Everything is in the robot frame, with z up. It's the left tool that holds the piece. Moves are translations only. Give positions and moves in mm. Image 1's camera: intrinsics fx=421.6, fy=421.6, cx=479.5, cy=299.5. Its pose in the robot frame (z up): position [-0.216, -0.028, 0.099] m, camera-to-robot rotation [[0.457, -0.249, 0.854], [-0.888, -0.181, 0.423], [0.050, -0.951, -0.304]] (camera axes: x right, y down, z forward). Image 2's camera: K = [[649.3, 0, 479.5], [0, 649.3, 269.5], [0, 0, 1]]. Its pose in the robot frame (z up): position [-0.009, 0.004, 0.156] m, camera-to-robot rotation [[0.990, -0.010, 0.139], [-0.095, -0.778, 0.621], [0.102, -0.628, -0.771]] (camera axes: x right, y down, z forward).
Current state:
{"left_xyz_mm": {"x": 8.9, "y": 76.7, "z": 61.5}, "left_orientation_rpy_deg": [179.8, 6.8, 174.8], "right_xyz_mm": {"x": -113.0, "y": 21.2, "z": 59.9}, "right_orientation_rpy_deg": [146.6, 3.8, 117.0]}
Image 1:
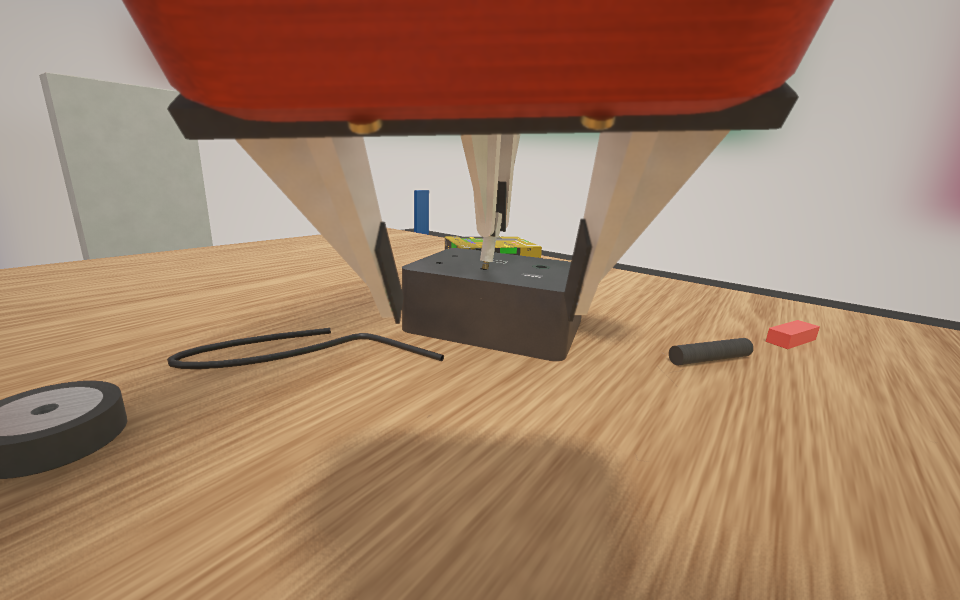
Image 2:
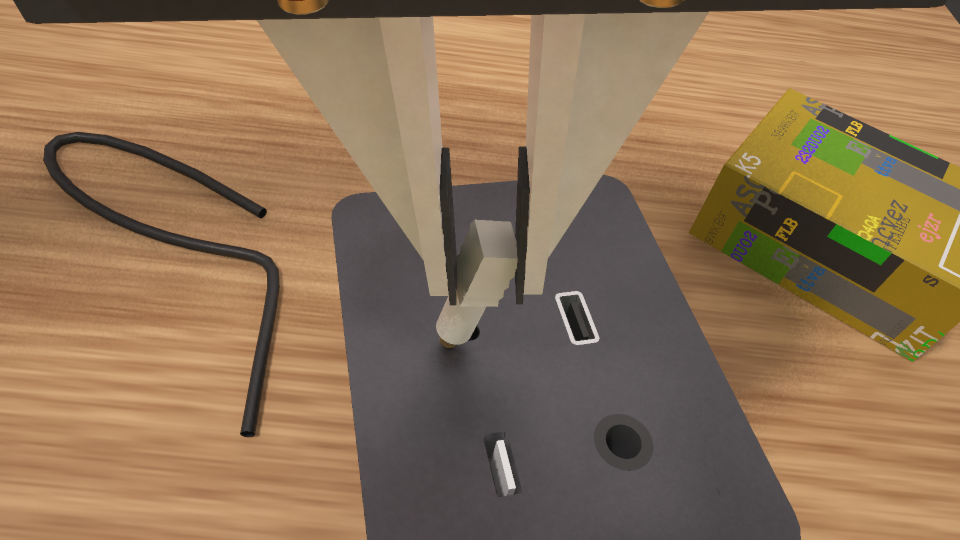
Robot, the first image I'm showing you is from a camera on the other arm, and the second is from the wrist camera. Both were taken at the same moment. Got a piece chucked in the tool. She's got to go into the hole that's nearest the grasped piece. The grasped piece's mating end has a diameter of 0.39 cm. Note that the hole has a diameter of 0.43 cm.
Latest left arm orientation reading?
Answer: [179.8, 6.8, 174.8]
